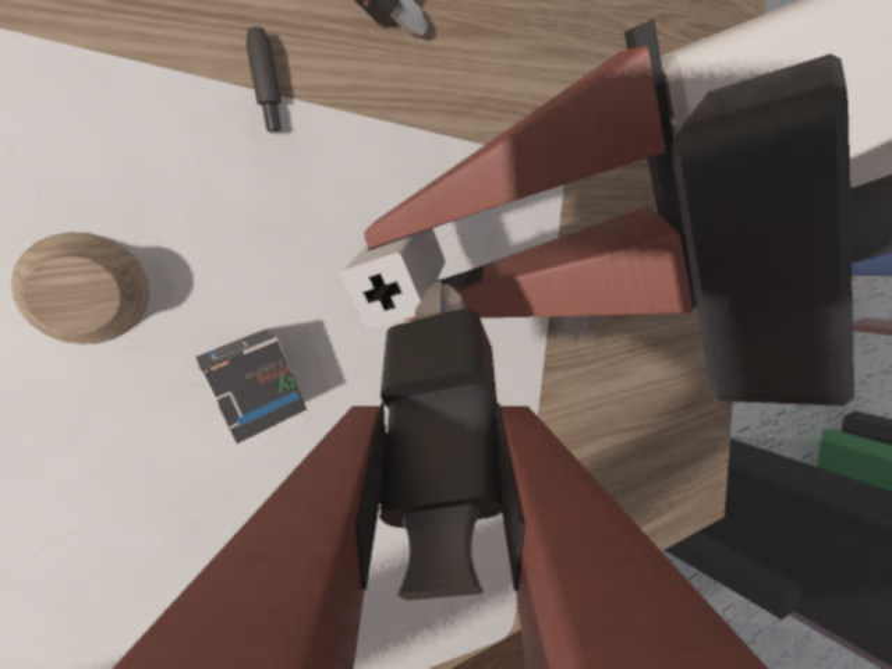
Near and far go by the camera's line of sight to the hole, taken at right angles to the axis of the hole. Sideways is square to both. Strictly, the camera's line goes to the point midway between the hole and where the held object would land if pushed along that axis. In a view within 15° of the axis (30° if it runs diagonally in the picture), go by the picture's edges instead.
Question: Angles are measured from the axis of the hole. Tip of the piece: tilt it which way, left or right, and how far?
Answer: 17° to the right

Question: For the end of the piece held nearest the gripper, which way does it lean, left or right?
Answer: right

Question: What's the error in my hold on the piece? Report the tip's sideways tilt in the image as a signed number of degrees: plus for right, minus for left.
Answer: -17°

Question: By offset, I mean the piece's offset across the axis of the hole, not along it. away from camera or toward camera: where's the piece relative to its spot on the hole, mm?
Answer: toward camera, 21.3 mm

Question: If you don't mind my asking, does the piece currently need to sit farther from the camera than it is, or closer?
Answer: farther

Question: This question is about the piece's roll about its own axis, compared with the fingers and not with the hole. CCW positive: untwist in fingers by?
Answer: -19°

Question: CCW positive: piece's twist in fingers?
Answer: +19°

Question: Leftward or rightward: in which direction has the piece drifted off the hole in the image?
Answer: Rightward

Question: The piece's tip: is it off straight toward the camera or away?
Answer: Toward, by 13°.

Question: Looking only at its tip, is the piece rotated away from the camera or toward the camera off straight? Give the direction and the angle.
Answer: Toward the camera, 13°

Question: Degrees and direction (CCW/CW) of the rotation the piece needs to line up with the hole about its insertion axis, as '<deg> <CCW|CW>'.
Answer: 4 CCW
